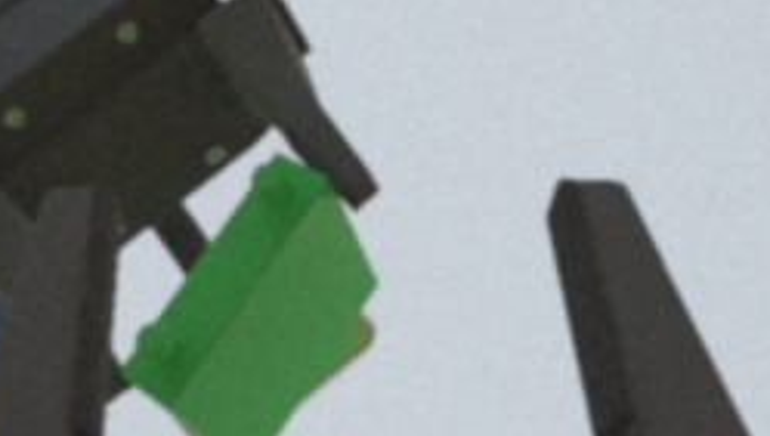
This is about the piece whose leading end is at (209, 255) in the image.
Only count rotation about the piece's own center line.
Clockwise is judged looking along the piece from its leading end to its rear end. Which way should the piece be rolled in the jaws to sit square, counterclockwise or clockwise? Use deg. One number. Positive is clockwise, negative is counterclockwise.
19

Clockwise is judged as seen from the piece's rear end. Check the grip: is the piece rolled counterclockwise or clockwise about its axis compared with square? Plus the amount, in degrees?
19° clockwise

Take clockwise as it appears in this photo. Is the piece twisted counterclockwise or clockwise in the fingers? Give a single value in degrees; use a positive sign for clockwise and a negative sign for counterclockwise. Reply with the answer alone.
-19

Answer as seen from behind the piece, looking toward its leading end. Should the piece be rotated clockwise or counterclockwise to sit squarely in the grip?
counterclockwise
